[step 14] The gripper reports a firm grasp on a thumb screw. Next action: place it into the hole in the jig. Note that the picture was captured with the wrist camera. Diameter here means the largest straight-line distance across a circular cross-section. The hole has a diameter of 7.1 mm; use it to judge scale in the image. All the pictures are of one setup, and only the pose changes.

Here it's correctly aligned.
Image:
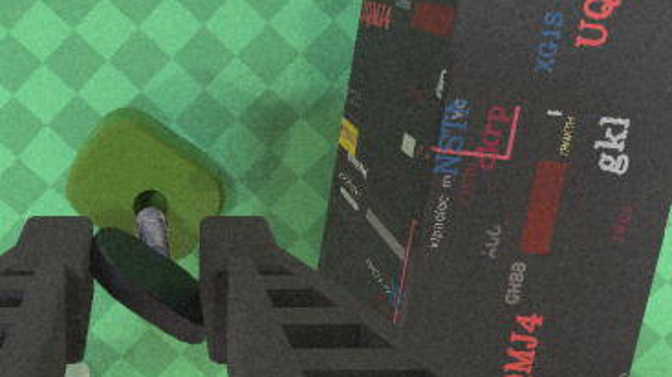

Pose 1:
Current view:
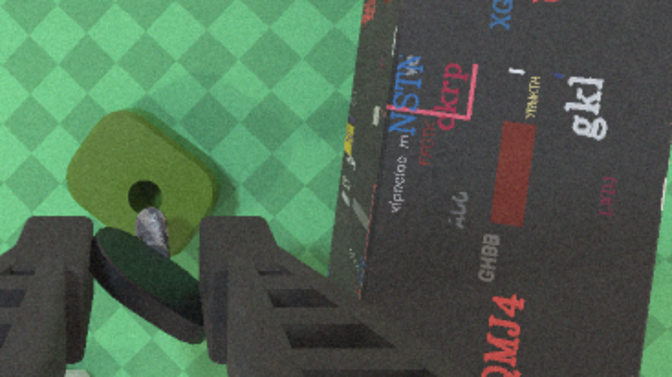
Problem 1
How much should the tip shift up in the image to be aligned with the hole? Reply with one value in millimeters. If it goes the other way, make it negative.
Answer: 3

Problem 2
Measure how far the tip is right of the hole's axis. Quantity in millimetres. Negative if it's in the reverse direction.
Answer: 3
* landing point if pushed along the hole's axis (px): (159, 211)

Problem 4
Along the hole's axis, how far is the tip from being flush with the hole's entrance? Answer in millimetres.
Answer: Unclear when looking along the axis: about 6 to 21 mm. A side view would help.

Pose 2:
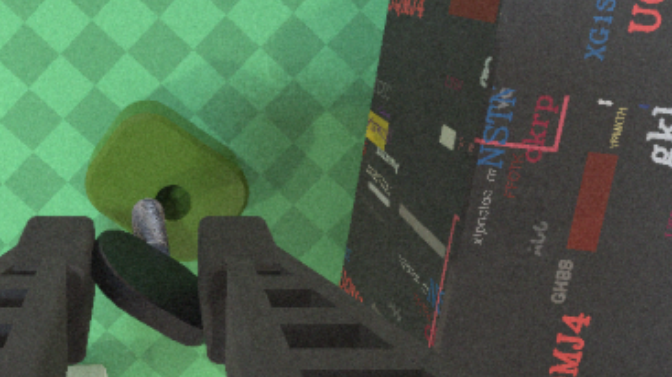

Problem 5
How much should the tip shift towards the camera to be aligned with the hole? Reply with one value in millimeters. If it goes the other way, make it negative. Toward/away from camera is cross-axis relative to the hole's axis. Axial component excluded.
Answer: 0

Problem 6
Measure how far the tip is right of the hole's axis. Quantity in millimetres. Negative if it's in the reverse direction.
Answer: -5
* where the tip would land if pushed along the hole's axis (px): (147, 205)
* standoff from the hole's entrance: 3 mm

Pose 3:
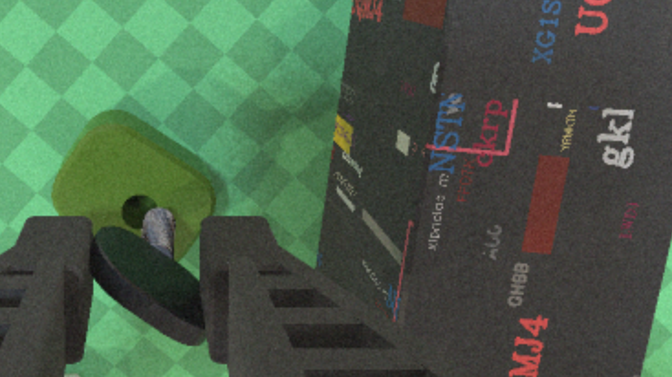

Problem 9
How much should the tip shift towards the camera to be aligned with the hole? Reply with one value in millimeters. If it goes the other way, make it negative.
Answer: 1

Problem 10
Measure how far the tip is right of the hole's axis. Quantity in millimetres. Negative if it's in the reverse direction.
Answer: 4
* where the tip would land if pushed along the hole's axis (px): (159, 215)
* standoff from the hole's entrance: 3 mm
